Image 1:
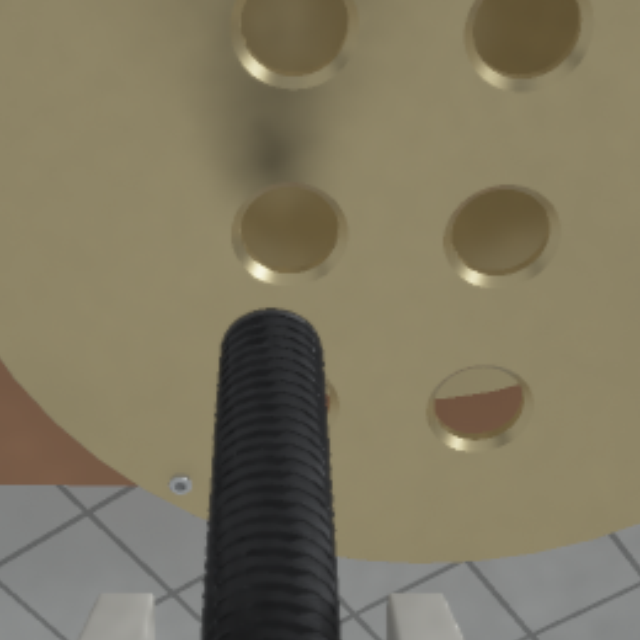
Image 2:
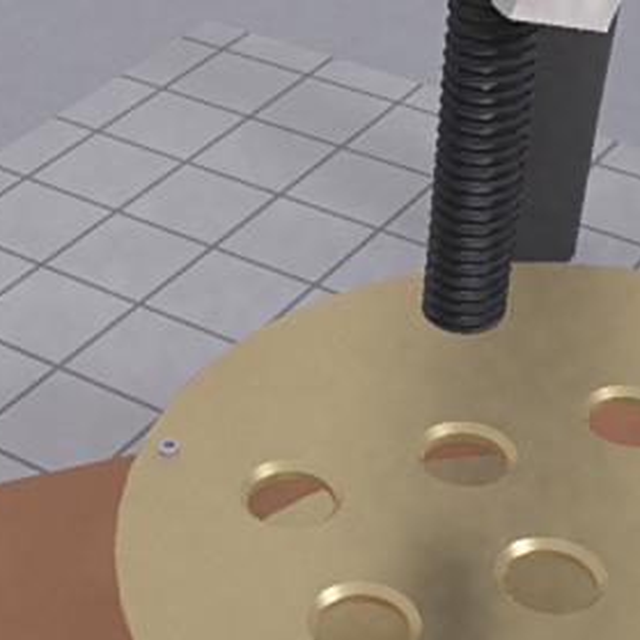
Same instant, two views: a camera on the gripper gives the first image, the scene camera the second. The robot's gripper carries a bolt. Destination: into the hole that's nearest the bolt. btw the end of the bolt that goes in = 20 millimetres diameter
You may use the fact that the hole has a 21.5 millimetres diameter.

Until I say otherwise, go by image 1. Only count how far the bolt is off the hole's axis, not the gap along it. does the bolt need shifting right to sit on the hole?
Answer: yes

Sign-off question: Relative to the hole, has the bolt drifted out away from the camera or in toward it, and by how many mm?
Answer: Out away from the camera, 2.9 mm

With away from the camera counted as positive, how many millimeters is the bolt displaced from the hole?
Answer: 2.9 mm

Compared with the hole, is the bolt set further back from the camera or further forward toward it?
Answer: Further back
